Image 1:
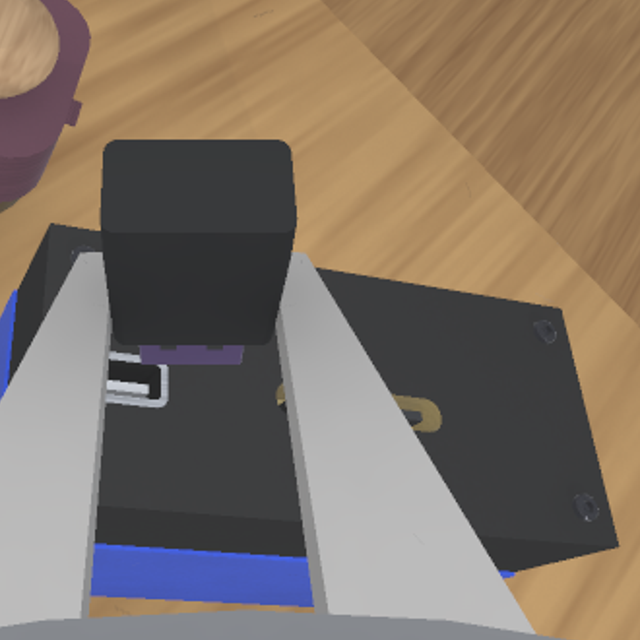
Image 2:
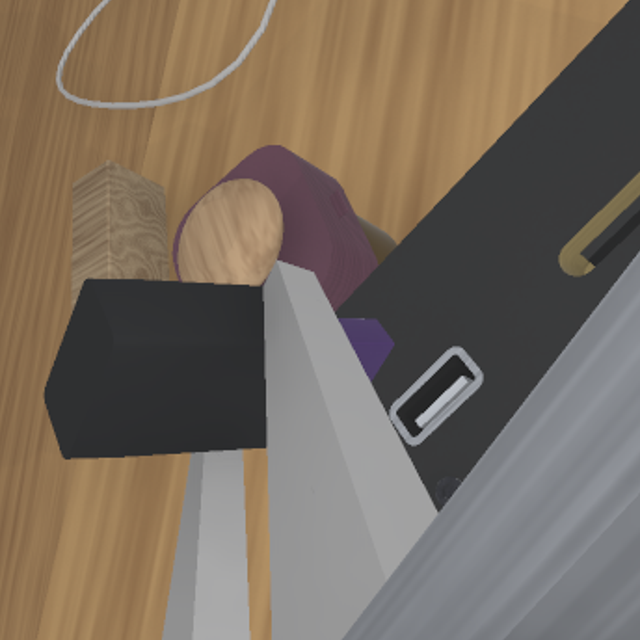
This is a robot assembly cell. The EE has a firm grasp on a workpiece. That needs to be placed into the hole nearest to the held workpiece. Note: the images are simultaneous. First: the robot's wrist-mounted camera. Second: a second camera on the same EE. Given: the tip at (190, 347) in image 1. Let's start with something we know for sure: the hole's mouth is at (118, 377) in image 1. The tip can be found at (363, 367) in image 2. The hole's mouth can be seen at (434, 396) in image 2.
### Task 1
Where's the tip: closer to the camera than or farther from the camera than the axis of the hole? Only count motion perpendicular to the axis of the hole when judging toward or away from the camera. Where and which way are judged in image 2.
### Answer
Closer

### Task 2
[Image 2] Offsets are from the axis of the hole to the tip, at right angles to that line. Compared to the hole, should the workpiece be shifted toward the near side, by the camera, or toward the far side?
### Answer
Toward the far side, 4.5 mm.
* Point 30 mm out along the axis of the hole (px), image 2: (304, 344)
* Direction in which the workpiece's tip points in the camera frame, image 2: [0.85, 0.06, 0.53]
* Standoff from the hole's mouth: 23.7 mm

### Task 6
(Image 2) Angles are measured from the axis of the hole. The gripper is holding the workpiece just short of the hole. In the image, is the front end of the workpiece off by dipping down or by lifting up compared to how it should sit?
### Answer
up

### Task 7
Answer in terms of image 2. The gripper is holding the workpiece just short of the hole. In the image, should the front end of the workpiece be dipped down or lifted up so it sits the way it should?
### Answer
down

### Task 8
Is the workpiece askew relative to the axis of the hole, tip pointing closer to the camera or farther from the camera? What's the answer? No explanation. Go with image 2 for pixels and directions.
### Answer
Closer
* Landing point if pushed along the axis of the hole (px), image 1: (132, 406)
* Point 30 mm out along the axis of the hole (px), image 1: (191, 294)
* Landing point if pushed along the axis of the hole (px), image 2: (461, 406)
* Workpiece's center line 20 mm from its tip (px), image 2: (221, 368)
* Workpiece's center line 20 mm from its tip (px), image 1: (193, 272)

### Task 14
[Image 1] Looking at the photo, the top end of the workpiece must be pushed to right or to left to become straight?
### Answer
right

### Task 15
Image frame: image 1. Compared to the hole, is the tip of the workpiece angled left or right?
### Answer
Right.
